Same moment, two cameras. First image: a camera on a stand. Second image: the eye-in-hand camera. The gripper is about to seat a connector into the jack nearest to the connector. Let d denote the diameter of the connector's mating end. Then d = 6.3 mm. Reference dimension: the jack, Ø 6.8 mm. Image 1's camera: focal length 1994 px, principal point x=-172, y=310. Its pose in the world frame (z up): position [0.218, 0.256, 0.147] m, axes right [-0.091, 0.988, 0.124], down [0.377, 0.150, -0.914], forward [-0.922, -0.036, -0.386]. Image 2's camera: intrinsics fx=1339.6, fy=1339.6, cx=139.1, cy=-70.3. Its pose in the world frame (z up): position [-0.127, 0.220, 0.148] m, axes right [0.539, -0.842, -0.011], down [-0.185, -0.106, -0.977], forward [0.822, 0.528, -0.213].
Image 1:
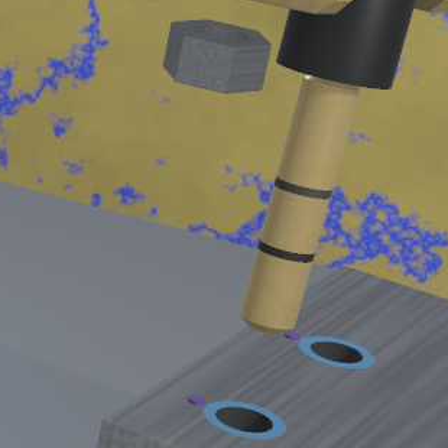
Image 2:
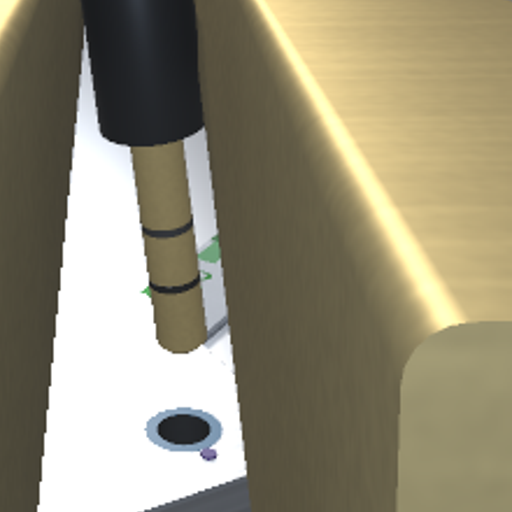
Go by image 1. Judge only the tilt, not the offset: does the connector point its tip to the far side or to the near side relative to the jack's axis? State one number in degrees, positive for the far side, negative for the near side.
-7
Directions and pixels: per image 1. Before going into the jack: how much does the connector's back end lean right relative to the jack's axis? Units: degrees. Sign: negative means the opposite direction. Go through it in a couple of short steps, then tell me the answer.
Tip at x=265, y=327
30 mm back along its center line: x=333, y=74
If it were straight, that would be at x=322, y=78
The difference has a component of 10.0 px right
At about 9.29 px/mm, that's 10.0 / 9.29 = 1.1 mm
Its back end leans asin(1.1 / 30) = 2° that way, so its tip points left
Answer: 2
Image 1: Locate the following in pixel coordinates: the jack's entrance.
x=244, y=419
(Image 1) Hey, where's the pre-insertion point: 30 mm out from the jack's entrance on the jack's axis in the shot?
x=299, y=180
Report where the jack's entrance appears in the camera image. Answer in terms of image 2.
x=183, y=429
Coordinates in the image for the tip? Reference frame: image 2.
x=182, y=344
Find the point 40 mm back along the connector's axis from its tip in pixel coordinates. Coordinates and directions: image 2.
x=143, y=43
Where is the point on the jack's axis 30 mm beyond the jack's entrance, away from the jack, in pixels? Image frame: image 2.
x=182, y=206
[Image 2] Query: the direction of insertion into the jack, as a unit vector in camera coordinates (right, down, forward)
[0.01, 0.98, 0.21]
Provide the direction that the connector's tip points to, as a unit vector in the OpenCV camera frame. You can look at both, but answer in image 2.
[0.12, 0.95, 0.28]
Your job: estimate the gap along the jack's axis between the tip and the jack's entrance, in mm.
11.8 mm
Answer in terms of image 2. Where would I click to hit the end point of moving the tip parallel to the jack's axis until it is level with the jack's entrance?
x=183, y=429
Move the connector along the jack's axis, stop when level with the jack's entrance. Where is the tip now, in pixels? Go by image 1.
x=244, y=419
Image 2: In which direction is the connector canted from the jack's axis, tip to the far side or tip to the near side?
far side
